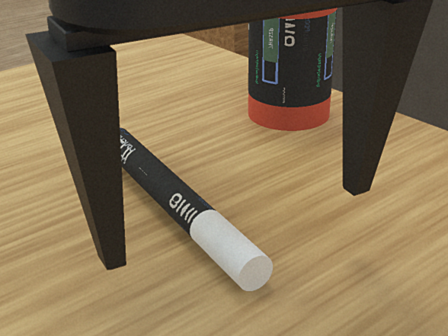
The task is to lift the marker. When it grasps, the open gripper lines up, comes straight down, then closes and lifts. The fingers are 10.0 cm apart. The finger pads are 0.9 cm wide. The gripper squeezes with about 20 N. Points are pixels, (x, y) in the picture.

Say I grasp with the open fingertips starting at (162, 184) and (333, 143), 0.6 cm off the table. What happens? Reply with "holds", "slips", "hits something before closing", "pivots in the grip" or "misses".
hits something before closing
